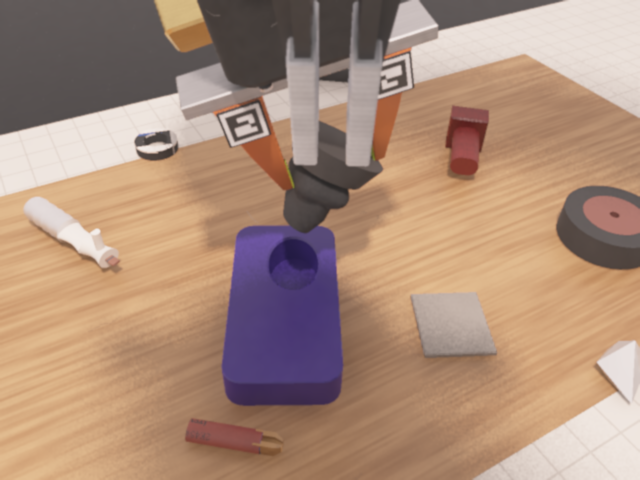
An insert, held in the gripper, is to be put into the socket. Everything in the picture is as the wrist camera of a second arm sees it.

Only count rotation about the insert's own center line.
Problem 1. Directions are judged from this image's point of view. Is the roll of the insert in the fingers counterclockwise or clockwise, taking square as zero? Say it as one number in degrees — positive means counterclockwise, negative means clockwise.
2.7
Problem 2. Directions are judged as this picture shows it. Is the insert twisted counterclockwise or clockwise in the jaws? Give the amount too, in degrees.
counterclockwise, 2.7°
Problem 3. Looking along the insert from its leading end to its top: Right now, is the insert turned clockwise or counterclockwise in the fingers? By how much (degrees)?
clockwise, 2.7°
